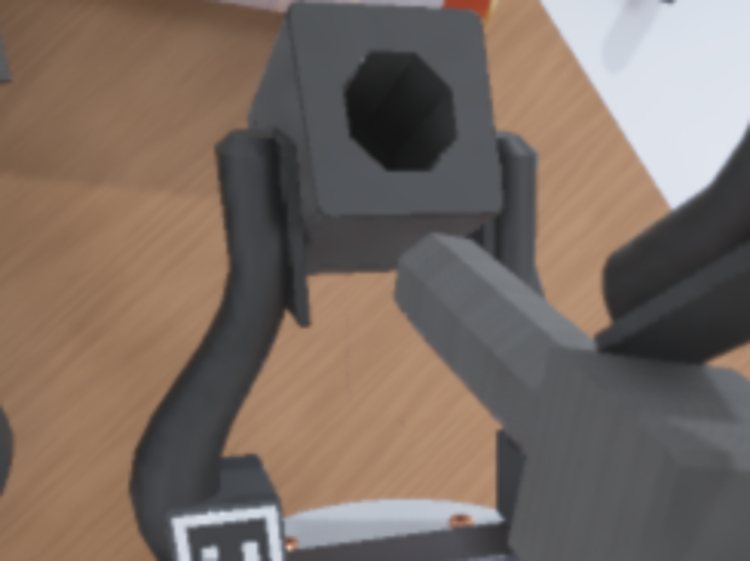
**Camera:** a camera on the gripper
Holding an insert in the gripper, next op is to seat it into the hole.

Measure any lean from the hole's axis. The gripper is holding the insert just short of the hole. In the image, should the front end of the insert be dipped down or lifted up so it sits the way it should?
down

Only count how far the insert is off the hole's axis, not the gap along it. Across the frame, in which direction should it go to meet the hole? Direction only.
left

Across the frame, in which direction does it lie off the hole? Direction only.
right

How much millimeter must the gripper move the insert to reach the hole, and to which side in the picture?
3 mm to the left

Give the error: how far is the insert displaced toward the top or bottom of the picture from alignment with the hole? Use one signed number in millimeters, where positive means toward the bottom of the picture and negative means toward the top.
+23 mm

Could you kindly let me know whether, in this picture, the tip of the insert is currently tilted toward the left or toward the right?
The tip is tilted toward the left.

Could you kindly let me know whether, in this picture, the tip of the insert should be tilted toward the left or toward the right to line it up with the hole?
The tip should be tilted toward the right.

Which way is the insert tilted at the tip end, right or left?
Left
